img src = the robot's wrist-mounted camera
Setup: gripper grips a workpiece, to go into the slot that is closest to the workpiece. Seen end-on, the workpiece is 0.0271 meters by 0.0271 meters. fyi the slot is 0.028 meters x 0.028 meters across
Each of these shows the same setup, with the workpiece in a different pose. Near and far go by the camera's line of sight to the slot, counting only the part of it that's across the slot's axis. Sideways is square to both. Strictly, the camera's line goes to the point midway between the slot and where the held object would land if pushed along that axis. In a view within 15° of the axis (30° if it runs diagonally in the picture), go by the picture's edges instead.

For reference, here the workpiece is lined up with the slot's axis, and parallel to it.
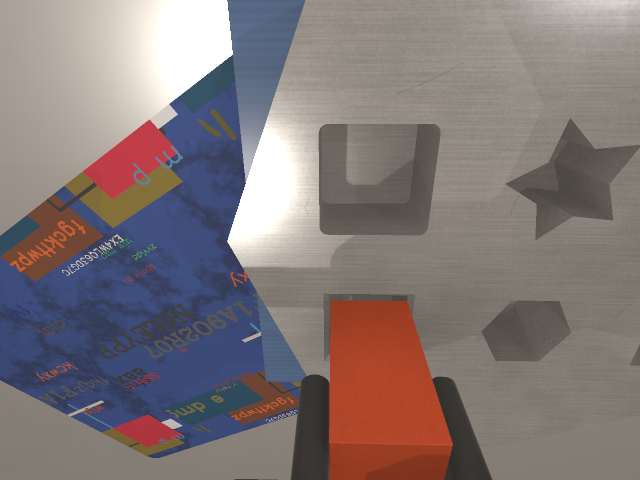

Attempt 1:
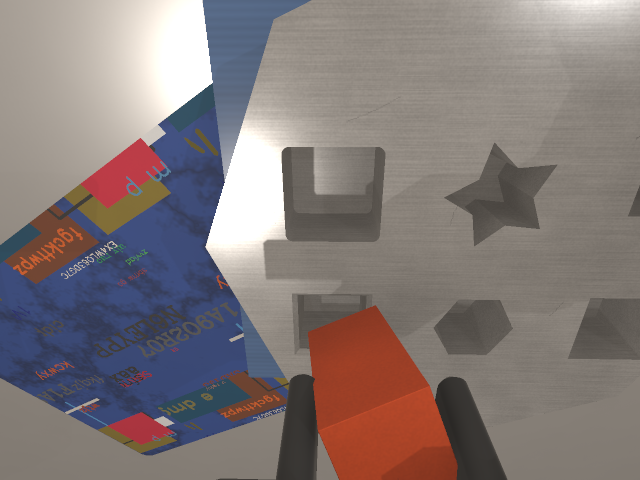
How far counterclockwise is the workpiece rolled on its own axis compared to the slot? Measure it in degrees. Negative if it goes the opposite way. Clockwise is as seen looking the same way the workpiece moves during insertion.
20
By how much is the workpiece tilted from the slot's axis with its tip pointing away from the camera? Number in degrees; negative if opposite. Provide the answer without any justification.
15
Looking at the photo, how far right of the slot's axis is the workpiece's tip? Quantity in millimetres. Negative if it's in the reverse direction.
8
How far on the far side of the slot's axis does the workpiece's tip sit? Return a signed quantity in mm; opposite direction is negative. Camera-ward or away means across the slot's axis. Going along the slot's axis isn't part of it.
0
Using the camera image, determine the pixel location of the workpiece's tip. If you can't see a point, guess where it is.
(354,349)
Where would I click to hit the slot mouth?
(331,326)

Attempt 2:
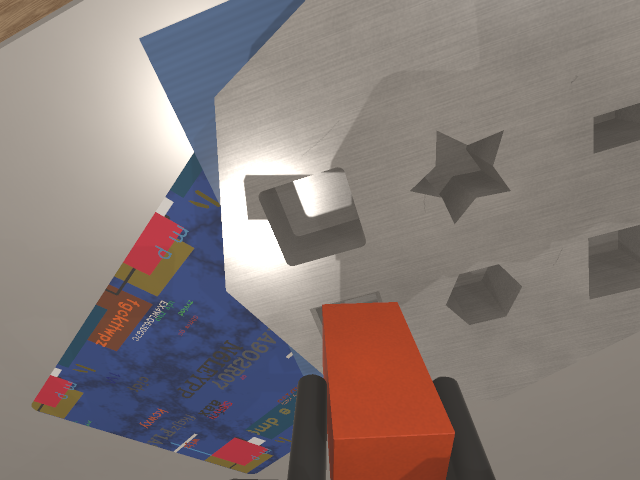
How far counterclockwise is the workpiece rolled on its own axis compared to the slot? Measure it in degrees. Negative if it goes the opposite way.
-18
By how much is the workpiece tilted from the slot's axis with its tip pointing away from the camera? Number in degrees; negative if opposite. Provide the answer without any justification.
3
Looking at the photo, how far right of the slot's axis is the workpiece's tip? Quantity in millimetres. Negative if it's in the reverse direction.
2
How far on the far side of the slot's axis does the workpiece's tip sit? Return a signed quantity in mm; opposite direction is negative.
-18
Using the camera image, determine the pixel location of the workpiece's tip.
(358,333)
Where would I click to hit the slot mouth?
(353,327)

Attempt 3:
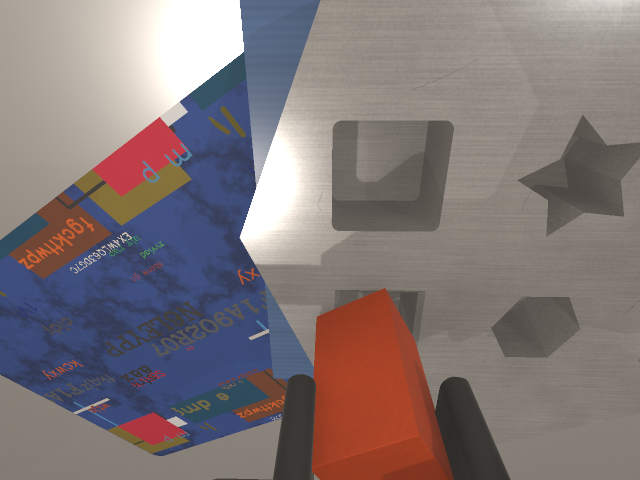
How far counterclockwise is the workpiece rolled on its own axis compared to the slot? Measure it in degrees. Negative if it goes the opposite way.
29
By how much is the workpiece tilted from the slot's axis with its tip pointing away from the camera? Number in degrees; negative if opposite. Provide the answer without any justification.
-2
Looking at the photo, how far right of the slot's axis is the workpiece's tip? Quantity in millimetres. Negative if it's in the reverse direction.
-4
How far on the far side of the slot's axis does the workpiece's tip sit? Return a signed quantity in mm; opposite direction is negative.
-1
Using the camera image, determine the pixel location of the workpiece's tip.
(366,328)
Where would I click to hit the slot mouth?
(377,326)

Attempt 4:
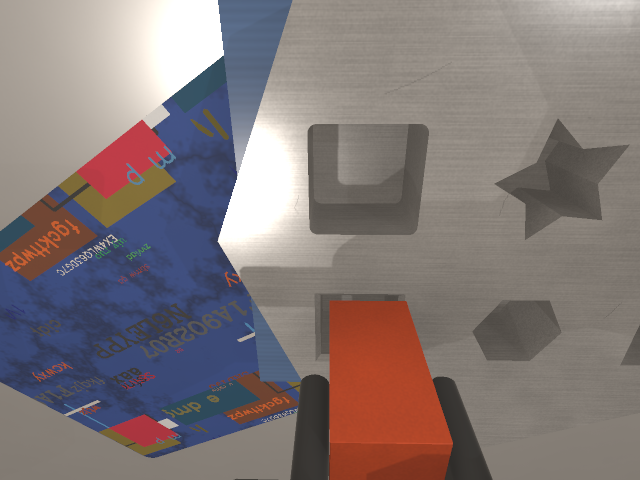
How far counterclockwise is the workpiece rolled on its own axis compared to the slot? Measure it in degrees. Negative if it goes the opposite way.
0
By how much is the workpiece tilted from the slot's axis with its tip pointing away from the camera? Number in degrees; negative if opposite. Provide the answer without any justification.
0
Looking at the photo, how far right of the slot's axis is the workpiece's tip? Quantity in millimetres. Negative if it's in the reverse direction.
3
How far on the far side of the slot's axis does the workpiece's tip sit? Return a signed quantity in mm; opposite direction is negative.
0
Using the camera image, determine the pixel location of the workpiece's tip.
(366,330)
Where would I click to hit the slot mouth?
(358,329)

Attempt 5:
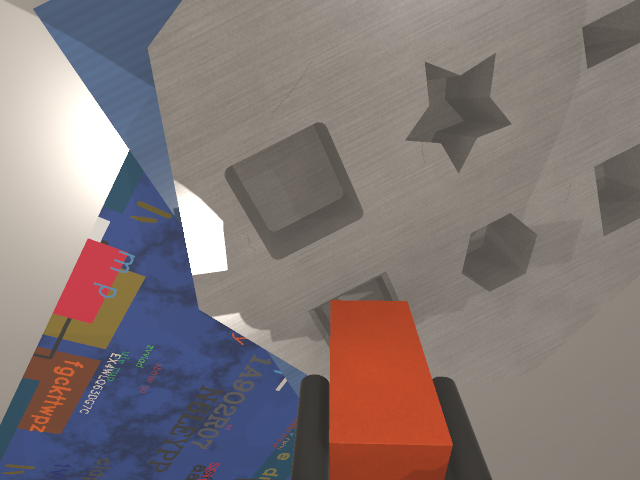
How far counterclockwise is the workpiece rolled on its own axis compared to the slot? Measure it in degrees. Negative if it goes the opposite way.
-24
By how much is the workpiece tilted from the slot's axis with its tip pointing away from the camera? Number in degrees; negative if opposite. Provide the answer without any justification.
0
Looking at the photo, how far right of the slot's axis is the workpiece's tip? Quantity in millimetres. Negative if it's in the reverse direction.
0
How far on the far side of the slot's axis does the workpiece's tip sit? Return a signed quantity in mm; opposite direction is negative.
0
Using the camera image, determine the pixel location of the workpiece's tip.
(367,330)
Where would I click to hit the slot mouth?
(363,323)

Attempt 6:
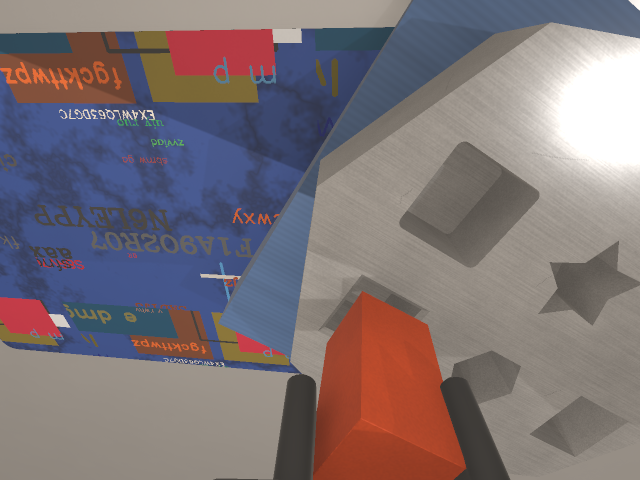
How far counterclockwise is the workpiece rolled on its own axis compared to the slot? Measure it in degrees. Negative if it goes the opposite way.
4
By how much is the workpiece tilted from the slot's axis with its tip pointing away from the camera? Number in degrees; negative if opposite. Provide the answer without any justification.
4
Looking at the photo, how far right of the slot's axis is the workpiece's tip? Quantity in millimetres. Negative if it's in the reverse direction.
0
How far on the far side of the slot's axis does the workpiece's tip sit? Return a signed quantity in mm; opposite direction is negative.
-2
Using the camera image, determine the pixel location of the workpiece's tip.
(375,333)
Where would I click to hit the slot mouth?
(372,321)

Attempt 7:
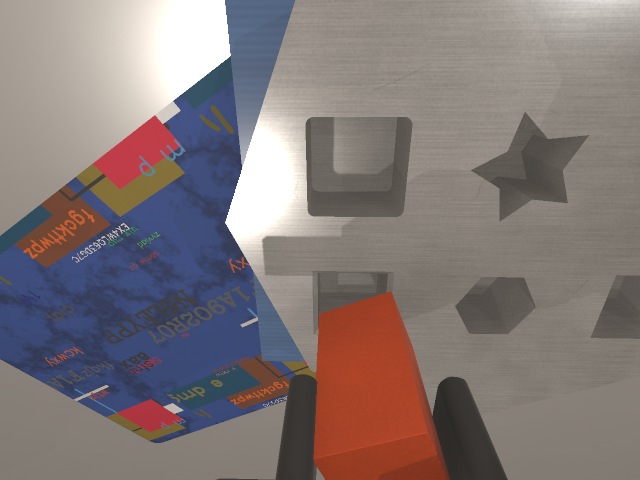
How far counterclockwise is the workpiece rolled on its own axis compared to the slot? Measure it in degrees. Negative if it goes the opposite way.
22
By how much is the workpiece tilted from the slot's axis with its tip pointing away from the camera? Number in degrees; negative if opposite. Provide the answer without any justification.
0
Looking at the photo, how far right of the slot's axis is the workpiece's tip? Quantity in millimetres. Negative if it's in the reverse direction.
5
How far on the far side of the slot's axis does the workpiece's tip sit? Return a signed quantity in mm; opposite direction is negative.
1
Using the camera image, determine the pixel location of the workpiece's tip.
(367,330)
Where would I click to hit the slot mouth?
(351,305)
